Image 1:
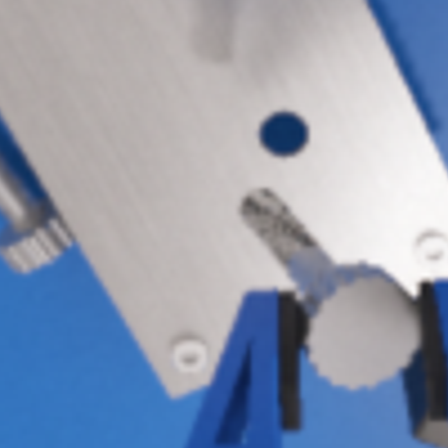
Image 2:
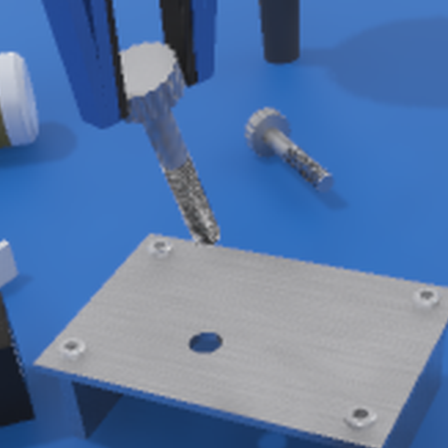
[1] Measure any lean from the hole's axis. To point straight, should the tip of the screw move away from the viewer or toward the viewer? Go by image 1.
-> toward
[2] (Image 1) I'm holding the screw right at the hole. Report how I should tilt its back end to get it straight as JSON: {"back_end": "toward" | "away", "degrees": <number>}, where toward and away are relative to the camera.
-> {"back_end": "away", "degrees": 3}
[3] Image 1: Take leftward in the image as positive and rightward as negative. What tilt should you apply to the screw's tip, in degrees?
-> -17°
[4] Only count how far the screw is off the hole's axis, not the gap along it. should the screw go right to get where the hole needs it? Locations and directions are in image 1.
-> yes
